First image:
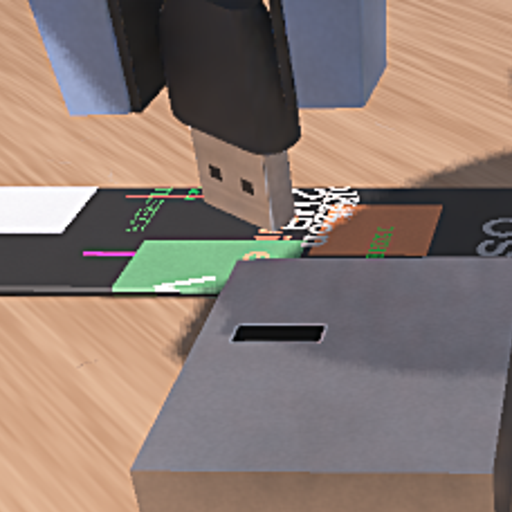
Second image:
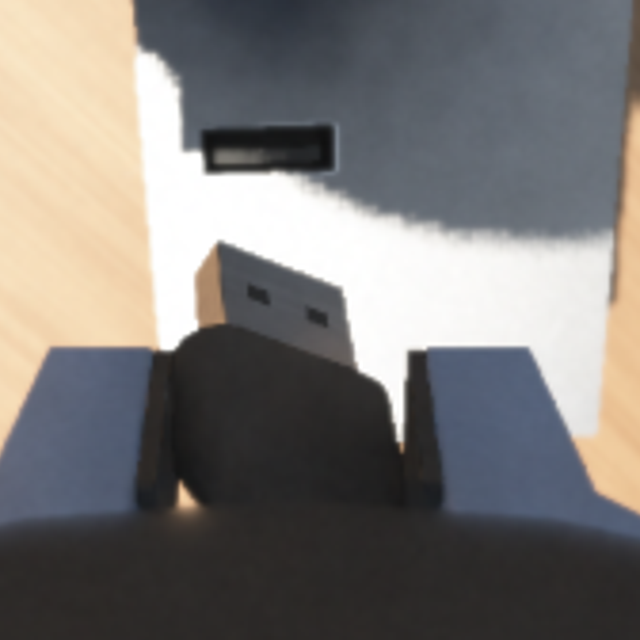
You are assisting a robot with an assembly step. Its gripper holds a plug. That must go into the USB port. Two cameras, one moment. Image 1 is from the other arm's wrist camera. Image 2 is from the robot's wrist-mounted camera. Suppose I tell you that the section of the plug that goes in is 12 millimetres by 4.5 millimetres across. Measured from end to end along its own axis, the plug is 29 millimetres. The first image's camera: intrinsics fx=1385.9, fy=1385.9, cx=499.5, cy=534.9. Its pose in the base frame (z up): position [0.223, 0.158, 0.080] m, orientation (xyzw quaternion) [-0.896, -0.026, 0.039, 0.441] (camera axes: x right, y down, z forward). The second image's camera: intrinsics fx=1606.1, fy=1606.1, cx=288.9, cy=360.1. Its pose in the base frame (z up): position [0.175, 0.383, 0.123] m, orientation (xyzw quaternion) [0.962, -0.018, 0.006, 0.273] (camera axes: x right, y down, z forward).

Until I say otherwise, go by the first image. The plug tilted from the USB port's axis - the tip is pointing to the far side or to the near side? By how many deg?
10.9° to the far side
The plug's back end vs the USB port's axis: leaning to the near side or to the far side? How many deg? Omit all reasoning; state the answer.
10.9° to the near side
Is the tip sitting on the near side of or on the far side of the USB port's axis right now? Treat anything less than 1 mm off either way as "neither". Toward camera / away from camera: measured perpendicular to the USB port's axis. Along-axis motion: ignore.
Near side
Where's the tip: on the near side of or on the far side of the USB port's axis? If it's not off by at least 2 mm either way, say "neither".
Near side
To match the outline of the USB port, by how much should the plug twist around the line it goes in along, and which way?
Anticlockwise, 30.8°.
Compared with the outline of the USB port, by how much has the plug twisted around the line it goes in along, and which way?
Clockwise, 30.8°.
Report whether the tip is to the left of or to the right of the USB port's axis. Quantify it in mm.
1 mm left
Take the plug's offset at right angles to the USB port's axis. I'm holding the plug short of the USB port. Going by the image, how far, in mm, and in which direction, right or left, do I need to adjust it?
1 mm, right
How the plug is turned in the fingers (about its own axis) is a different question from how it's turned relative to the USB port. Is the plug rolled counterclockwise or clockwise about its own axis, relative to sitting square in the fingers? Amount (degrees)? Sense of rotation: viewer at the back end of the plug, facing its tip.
29.5° clockwise
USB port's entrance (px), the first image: x=278, y=333
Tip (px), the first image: x=250, y=210
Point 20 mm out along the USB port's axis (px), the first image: x=256, y=196
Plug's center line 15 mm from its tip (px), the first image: x=232, y=103
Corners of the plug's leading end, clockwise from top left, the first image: x=203, y=202, x=227, y=186, x=297, y=217, x=273, y=235
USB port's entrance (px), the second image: x=267, y=150
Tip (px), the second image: x=268, y=280
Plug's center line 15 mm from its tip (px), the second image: x=284, y=406
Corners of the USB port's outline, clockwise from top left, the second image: x=198, y=129, x=334, y=123, x=335, y=171, x=202, y=176
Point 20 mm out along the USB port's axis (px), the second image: x=270, y=253
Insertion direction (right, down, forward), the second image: [-0.02, -0.52, 0.85]
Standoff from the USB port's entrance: 19 mm
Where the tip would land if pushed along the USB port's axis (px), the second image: x=266, y=178
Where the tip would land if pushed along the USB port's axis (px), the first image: x=272, y=344
